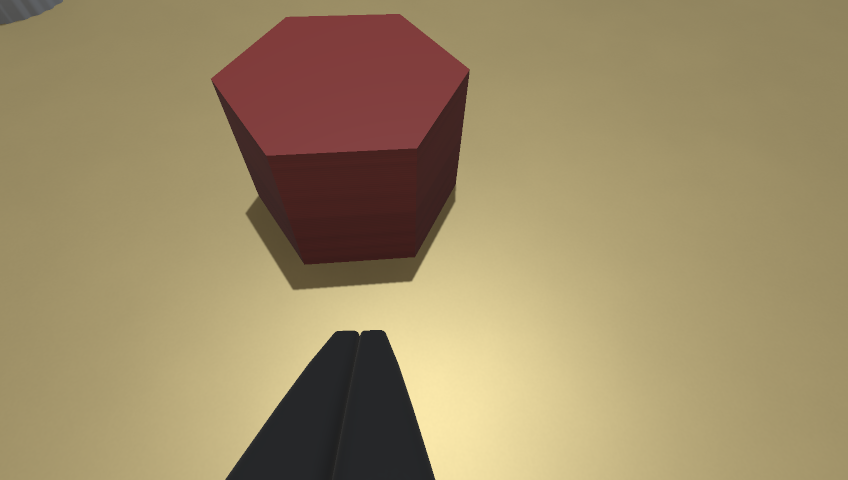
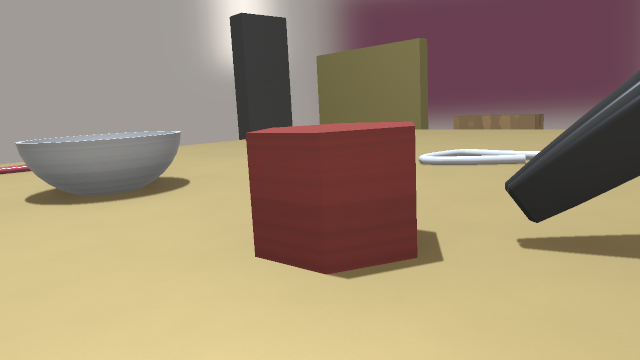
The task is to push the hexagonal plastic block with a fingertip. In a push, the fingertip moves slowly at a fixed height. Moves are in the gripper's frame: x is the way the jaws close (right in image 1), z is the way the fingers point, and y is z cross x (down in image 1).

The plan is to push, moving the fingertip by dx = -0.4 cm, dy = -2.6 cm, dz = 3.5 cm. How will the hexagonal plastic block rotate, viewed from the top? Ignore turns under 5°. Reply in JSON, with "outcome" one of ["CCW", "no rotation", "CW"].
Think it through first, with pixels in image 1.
The push goes from [361, 357] to [356, 204].
In image 1, it goes mostly up.
The center of mass is at [352, 139]. Projected to the push's height, it's at [354, 159].
The push's line passes through the center of mass.
Pushing up, through the center of mass, slides it with almost no turn.
Answer: {"outcome": "no rotation"}
